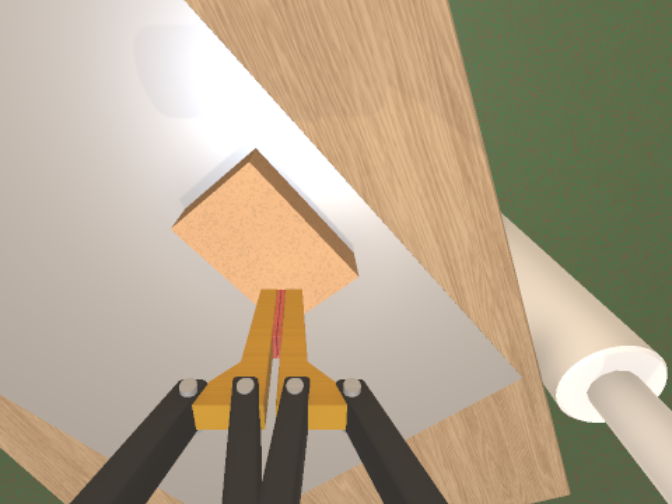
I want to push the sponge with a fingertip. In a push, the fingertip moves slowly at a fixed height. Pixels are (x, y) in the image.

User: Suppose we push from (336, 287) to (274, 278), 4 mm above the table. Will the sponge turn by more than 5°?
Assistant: Yes
